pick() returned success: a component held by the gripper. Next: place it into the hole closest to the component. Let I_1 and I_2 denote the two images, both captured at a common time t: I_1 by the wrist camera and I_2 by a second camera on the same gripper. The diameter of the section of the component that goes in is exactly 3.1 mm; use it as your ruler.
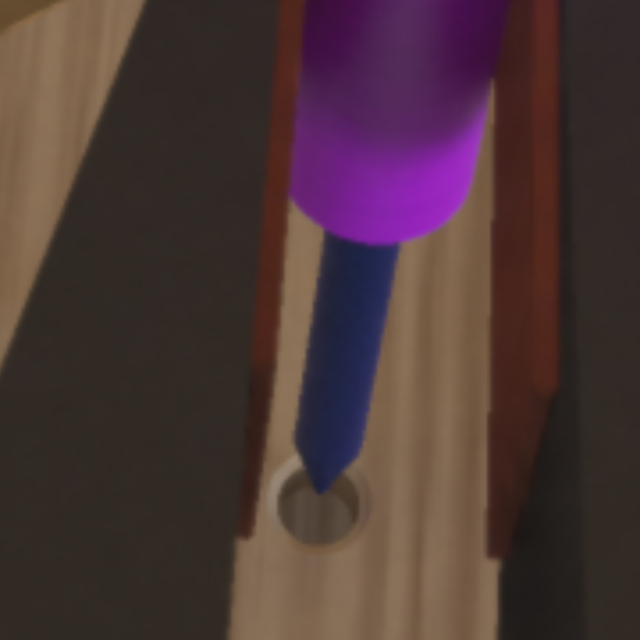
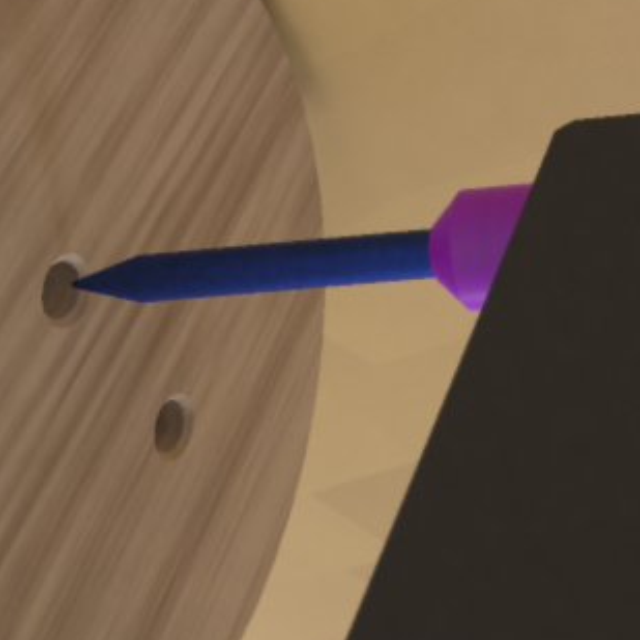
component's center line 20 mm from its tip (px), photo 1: (360, 247)
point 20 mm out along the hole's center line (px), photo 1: (349, 365)

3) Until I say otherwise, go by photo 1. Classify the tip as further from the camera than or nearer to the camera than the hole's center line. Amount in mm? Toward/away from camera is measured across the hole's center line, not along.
0 mm
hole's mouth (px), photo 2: (67, 290)
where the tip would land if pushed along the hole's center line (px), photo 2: (70, 284)
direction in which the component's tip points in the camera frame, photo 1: [-0.11, 0.66, 0.74]
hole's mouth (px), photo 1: (319, 501)
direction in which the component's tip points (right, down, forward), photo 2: [-0.98, 0.09, 0.15]
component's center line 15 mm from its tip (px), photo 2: (296, 265)
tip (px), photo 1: (319, 489)
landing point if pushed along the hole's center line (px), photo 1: (319, 490)
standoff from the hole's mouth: 0 mm
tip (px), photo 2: (73, 284)
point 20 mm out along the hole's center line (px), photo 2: (346, 323)

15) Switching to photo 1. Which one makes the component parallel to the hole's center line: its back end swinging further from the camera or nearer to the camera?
nearer

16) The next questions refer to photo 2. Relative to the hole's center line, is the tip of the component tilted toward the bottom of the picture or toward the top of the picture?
down

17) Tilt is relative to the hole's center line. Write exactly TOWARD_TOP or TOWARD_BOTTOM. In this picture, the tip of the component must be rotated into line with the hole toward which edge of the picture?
TOWARD_TOP
